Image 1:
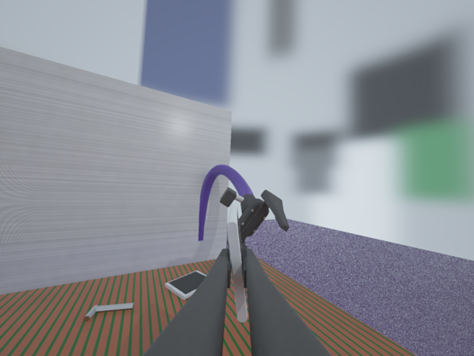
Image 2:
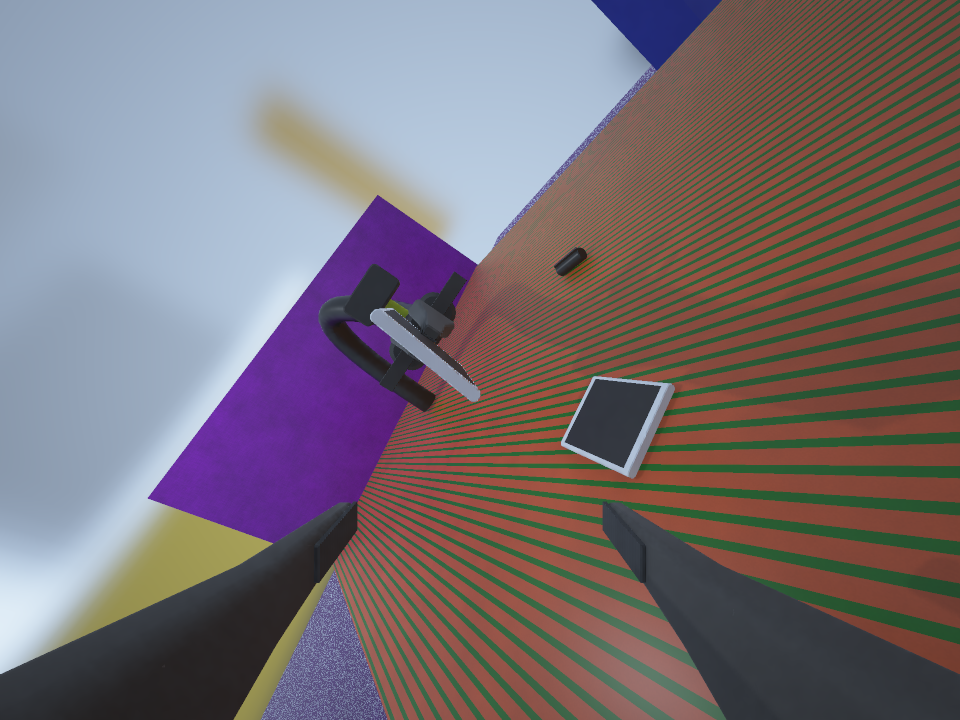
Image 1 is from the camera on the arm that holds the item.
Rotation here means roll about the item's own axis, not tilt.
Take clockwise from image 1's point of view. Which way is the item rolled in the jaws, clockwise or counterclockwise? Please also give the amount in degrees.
counterclockwise, 6°
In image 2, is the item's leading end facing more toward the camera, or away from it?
toward
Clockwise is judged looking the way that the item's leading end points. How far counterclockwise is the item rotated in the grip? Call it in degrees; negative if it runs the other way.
6
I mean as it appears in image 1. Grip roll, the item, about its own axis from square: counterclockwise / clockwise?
counterclockwise
